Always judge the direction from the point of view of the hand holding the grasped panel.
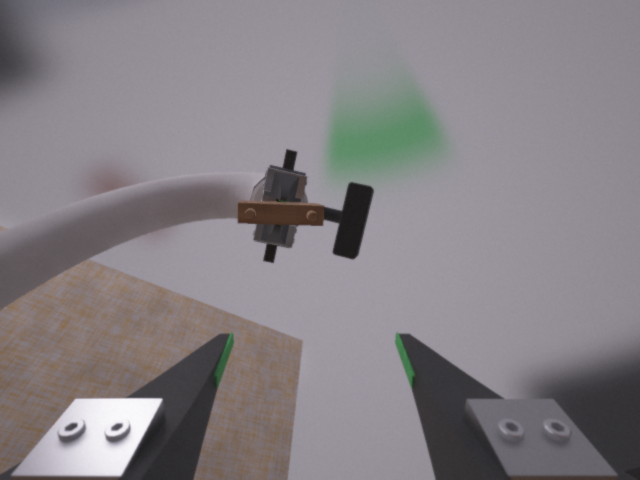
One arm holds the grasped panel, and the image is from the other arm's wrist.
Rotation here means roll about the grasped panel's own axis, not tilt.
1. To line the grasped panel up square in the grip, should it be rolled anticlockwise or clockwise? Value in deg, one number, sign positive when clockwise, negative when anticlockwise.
-10
